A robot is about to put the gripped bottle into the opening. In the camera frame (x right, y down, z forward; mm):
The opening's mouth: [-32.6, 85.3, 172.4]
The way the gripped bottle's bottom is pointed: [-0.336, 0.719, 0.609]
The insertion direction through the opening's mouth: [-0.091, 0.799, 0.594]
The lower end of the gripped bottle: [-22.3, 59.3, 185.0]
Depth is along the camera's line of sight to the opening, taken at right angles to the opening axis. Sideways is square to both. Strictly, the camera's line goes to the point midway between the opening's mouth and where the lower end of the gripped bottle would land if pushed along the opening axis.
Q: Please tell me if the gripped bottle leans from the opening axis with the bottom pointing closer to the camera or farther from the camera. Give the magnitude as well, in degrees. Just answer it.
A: 5 degrees farther

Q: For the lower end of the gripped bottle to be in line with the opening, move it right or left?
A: Left

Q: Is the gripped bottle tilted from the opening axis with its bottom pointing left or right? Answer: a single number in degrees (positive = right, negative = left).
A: -14

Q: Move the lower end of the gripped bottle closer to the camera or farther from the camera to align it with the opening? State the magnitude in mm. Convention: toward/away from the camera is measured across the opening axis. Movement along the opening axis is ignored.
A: 24.3 mm closer
